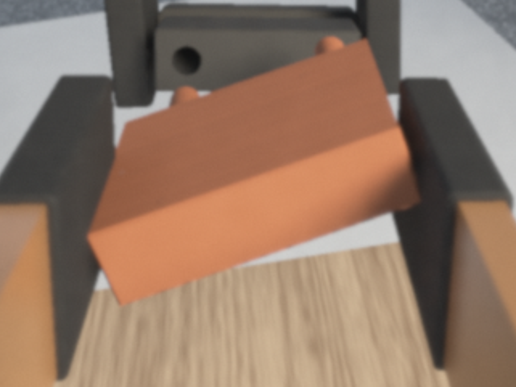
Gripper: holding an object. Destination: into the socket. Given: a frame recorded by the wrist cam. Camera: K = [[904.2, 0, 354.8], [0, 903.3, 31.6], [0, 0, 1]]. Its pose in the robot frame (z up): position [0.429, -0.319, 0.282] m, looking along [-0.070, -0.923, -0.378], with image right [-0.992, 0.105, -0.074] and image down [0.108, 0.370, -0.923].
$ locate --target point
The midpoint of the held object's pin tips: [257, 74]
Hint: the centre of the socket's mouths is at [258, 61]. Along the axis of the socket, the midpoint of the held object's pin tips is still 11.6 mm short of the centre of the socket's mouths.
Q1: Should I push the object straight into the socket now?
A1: No. Tilt the object's tail end 8° toward the top of the picture, pivoting on its tip. Twist it 21° clockwise, as seen from its tail end. Then guide it straight in.
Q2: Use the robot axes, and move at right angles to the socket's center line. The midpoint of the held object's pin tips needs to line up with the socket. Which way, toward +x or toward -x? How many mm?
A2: 0.0 mm
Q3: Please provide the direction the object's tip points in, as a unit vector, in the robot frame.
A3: [0.00, -1.00, -0.08]
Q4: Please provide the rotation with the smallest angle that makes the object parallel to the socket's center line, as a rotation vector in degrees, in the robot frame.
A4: [8, 0, 0]
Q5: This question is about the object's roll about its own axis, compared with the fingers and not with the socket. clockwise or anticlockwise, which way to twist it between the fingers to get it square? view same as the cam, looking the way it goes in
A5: clockwise
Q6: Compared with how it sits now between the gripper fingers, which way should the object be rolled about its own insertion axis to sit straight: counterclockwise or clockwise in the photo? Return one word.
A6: clockwise
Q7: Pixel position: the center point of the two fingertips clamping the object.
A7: [257, 148]
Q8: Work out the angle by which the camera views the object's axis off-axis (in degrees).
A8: 20°
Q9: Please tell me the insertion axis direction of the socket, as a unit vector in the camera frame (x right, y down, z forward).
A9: [-0.10, -0.16, 0.98]
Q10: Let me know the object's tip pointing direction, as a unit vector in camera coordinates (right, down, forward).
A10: [-0.10, -0.30, 0.95]
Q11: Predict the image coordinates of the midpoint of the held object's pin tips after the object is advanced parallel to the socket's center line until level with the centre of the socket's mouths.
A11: [258, 61]
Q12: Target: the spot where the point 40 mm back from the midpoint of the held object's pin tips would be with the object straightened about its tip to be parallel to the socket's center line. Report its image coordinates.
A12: [254, 143]
